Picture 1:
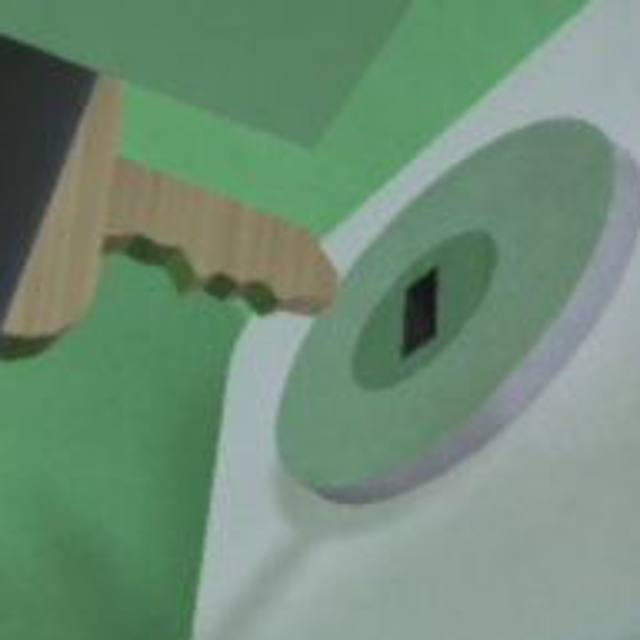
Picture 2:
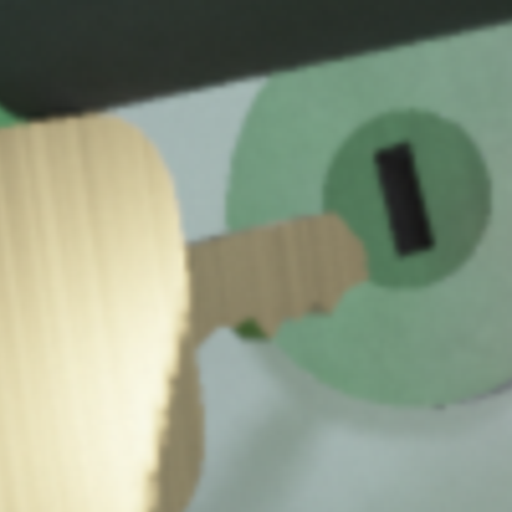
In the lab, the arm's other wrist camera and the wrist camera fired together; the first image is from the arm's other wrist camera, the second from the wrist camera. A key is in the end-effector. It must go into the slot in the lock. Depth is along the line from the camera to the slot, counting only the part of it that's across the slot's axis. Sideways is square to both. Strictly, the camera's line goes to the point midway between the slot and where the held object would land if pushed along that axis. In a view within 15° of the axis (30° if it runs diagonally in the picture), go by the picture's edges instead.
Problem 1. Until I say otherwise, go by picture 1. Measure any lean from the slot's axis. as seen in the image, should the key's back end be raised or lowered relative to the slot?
it should be raised.
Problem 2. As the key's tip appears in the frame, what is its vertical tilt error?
Tip tilted up
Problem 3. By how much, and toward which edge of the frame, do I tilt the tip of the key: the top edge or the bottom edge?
11.2° toward the bottom edge
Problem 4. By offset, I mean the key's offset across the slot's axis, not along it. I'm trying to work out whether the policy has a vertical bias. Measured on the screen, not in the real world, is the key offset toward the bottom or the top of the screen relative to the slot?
Bottom
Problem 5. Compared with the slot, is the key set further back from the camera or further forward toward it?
Further forward
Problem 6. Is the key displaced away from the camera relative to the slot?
No
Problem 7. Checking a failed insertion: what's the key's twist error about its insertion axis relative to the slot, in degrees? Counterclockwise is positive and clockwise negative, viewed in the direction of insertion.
-12.5°
